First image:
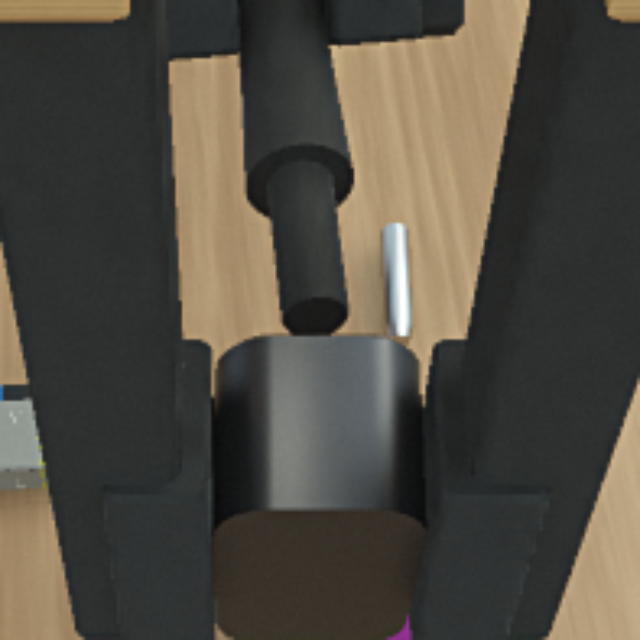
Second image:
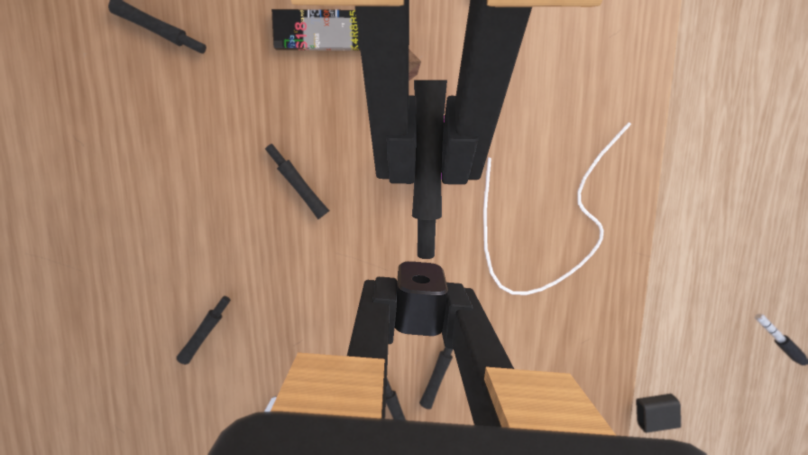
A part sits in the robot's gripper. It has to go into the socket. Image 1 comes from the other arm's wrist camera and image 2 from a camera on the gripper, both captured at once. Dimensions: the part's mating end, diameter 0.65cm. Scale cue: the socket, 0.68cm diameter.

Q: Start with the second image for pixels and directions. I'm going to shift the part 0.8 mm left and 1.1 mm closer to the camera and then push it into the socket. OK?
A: Not yet. Swing the part's rear end 5 deg right, pivoting on its tip. Then make that move, and push it straight in.
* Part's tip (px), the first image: [315, 318]
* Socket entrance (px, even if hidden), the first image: [307, 394]
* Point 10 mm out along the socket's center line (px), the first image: [306, 303]
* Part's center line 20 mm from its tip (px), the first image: [295, 147]
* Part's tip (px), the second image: [425, 255]
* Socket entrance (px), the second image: [420, 279]
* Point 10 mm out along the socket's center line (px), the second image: [423, 254]
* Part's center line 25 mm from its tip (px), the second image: [427, 189]
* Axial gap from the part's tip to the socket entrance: 9.1 mm
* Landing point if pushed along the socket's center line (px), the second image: [423, 278]
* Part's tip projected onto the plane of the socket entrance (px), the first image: [316, 400]
